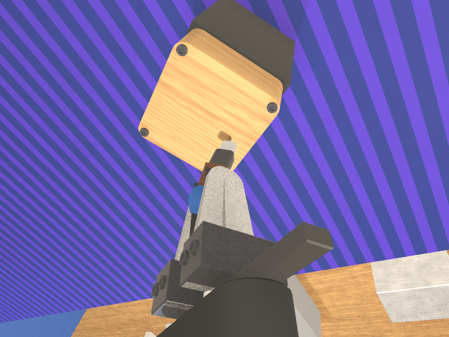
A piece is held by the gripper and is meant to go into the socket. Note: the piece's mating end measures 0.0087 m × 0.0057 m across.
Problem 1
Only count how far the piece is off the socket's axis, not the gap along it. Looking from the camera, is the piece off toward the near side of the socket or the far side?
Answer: Near side

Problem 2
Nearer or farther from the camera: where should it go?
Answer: farther

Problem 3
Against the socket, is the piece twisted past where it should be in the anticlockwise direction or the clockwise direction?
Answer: anticlockwise

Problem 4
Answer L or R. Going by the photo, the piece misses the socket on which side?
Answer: R

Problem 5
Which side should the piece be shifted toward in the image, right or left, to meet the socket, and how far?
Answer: Left, 4.9 mm

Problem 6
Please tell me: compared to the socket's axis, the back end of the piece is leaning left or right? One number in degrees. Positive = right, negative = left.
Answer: -3

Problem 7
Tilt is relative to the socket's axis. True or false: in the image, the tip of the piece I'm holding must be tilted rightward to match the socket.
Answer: False

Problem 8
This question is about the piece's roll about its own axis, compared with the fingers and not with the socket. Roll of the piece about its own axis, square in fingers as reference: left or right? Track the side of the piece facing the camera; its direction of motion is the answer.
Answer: Left
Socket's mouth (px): [224, 137]
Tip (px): [229, 144]
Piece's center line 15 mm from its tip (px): [222, 159]
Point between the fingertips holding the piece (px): [216, 180]
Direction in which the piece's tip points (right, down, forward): [0.26, -0.59, 0.77]
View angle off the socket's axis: 34°
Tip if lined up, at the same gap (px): [214, 162]
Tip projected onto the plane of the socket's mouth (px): [238, 121]
